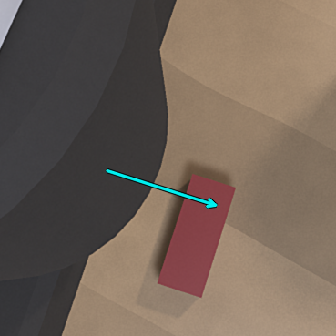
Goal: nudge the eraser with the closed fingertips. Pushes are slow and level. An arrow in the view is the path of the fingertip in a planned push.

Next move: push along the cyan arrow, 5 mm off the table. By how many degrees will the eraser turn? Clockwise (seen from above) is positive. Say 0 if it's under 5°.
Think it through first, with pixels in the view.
The push goes from (107, 170) to (215, 205).
In the view, it goes mostly right.
The center of mass is at (196, 235).
The push's line passes above the center of mass.
Pushing right, above the center of mass, turns it clockwise.
Answer: 34
